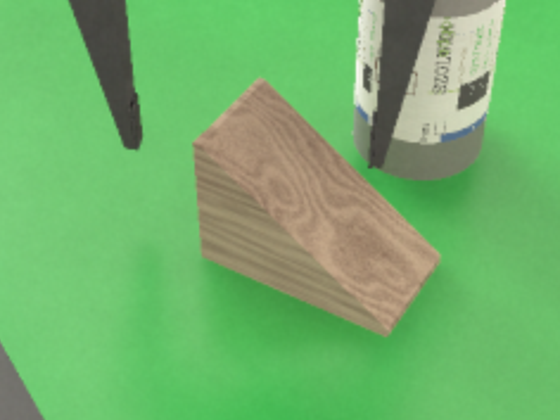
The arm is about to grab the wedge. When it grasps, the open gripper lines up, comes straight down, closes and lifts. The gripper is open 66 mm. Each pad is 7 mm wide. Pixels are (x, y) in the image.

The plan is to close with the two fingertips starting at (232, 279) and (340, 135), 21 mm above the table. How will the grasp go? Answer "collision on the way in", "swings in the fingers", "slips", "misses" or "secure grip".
secure grip
